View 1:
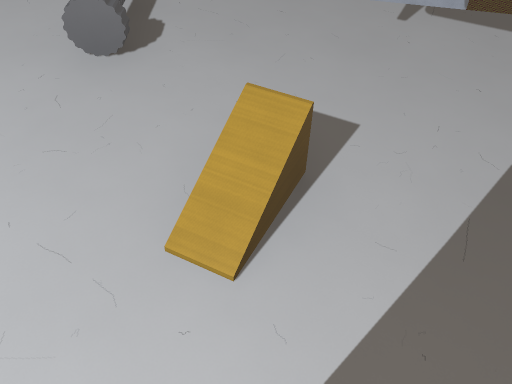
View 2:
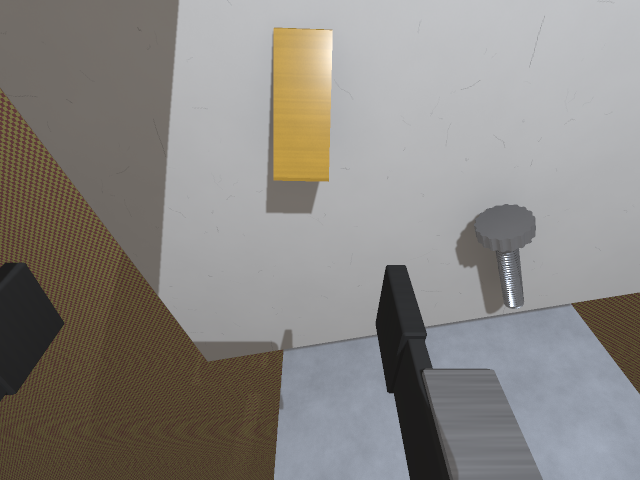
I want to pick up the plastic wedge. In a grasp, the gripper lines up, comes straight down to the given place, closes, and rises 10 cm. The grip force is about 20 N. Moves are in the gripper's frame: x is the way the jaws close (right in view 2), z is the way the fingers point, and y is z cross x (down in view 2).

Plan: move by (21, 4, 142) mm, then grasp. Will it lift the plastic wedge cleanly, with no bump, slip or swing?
Yes
